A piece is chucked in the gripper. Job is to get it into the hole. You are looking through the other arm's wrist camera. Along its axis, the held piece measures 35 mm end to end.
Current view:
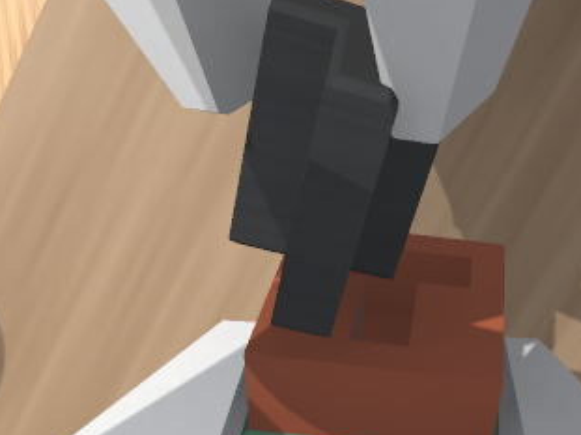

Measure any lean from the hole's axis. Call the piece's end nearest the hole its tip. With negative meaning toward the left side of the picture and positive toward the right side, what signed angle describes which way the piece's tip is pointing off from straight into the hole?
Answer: -12°
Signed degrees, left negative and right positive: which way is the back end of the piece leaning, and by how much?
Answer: +12°
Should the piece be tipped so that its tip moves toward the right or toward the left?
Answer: Its tip should move toward the right.
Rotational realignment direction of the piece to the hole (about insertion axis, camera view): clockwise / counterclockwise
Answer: clockwise
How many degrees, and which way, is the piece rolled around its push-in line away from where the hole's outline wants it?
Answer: 5° counterclockwise.
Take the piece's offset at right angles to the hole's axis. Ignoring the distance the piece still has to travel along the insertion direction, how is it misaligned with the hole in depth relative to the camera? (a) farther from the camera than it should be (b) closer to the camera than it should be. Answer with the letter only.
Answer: b
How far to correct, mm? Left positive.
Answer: -11.6 mm
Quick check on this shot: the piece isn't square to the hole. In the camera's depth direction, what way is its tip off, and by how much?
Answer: Away from the camera, 3°
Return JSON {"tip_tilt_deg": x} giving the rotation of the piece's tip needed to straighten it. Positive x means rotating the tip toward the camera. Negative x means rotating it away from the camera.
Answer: {"tip_tilt_deg": 3}
